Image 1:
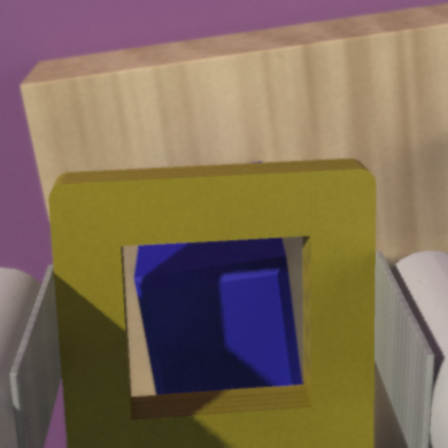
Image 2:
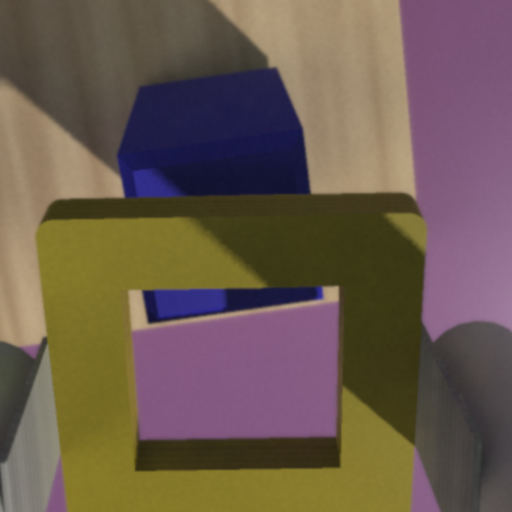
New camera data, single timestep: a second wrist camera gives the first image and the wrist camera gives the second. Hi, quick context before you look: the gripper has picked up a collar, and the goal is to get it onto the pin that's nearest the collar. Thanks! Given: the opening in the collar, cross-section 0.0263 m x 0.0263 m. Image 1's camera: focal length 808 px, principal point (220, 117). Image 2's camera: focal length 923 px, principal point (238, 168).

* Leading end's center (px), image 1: (215, 310)
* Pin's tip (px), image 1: (221, 340)
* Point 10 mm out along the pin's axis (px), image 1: (223, 376)
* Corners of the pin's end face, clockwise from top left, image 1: (147, 292), (277, 274), (291, 386), (167, 403)
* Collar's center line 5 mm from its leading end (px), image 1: (218, 325)
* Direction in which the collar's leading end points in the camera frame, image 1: [-0.08, -0.20, 0.98]
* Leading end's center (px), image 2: (235, 354)
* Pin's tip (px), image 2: (223, 234)
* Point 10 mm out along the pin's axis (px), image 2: (225, 262)
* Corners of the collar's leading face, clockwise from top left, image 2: (44, 198), (418, 190), (402, 490), (77, 495)
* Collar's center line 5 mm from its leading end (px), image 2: (235, 376)
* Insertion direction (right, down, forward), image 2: [-0.04, -0.28, 0.96]
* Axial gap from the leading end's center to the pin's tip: 11 mm
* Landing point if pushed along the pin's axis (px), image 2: (232, 315)
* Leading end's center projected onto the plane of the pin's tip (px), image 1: (213, 274)

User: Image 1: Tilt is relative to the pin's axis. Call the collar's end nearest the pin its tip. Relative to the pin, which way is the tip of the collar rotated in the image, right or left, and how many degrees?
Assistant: Left, 3 degrees

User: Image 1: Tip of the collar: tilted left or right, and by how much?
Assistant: Left by 3°

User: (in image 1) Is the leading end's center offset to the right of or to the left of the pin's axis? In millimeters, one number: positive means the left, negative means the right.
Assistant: 1

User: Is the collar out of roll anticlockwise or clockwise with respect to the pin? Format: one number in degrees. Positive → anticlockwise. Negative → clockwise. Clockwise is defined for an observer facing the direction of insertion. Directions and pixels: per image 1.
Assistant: -6

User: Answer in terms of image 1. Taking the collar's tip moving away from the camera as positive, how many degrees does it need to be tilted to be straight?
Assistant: -5°

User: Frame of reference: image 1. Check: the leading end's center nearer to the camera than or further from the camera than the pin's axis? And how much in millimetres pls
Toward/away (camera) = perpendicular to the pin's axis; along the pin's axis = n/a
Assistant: 12 mm nearer

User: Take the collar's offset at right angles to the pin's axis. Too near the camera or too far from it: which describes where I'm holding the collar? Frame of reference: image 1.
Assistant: Too near the camera.
